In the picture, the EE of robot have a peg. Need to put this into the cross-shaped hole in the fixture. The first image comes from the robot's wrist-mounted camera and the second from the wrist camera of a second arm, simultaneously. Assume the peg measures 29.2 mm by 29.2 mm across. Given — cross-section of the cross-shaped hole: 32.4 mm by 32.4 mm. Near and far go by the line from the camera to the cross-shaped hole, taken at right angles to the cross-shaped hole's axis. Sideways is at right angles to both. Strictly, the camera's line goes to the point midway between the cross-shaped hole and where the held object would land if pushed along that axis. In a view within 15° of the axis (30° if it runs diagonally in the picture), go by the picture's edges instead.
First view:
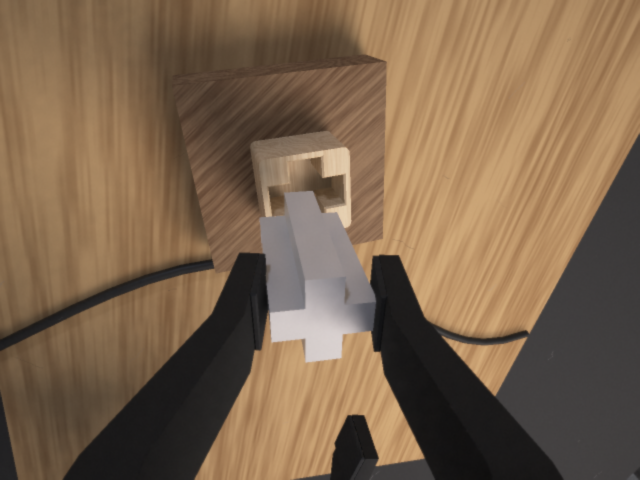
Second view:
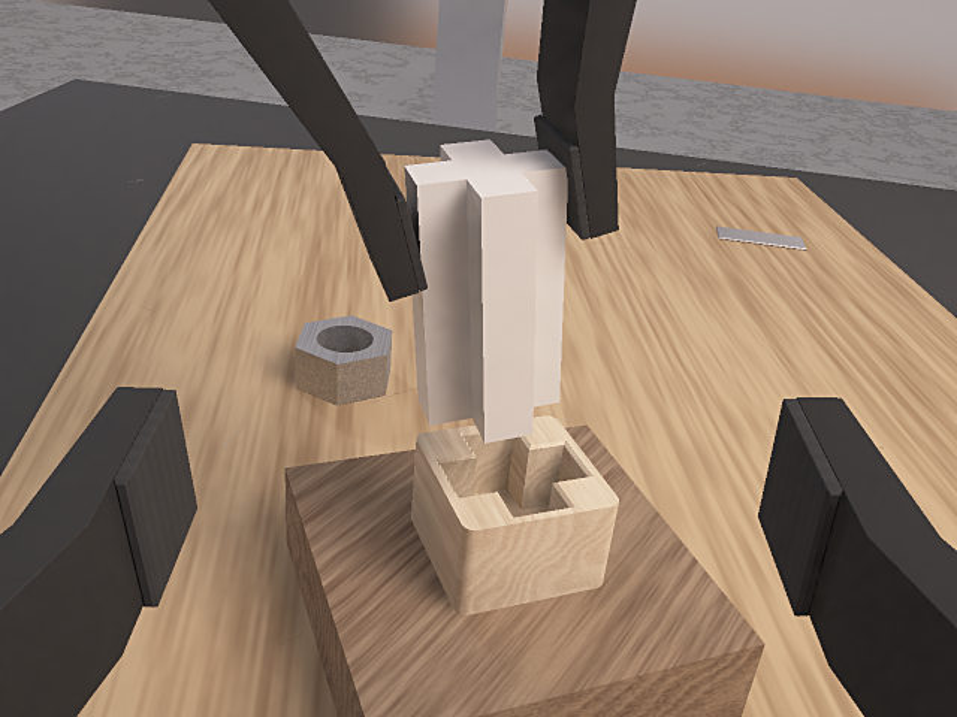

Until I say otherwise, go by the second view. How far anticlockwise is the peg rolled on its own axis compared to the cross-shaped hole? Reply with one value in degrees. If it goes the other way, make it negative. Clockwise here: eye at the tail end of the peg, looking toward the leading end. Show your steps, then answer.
Across its leading end, its midline runs from (423,412) to (551,389)
Matched to the cross-shaped hole, that would run from (424,415) to (549,387)
So it's rolled about 4° clockwise
=> -4
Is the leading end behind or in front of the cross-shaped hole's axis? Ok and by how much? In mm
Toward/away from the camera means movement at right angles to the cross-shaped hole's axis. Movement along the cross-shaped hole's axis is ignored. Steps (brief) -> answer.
The second view: leading end at (488,400), cross-shaped hole at (514,467)
The first view: leading end at (299,227), cross-shaped hole at (308,196)
Let g be the gap along the axis, d the offset away from the second view's camera, and s the offset to the right in the second view
s ≈ -7.6 mm
In the second view it looks 13.7 mm out along the axis: 0.81 g + 0.58 d + 0.01 s = 13.7
In the first view it looks 7.9 mm out along the axis: 0.47 g - 0.56 d + 0.68 s = 7.9
Solving: g = 21.1 mm, d = -5.7 mm
=> In front, 5.7 mm
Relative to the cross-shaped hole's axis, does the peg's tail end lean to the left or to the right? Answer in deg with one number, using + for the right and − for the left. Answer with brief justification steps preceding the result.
Leading end at (488,400)
50 mm back along its center line: (486,184)
If it were straight, that would be at (512,181)
The difference has a component of 25.0 px to the left
At about 5.22 px/mm, that's 25.0 / 5.22 = 4.8 mm
Its tail end leans asin(4.8 / 50) = 6° that way, so its leading end points to the right
=> -6
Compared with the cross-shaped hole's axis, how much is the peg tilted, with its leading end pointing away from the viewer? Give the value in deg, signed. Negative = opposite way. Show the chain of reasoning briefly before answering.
If it were straight, the peg would be seen about 58° from end-on
It's seen about 56° from end-on
Its tail end leans 58 - 56 = 2° toward the viewer, so its leading end points away from the viewer
=> 2
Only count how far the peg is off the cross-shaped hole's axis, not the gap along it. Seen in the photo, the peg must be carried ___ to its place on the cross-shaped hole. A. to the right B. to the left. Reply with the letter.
A
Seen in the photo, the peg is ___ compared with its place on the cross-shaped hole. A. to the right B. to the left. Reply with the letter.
B
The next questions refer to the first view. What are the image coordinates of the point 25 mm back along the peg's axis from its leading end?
(308,263)
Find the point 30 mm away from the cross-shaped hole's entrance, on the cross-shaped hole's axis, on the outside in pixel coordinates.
(329,229)
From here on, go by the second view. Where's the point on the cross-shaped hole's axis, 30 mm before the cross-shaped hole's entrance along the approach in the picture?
(528,357)
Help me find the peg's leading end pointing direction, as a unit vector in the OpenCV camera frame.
[0.01, 0.85, 0.53]
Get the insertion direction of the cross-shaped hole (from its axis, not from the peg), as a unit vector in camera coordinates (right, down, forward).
[-0.09, 0.87, 0.49]
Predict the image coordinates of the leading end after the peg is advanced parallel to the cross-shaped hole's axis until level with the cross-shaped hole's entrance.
(480,478)
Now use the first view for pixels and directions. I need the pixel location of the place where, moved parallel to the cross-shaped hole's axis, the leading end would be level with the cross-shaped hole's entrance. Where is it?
(287,203)
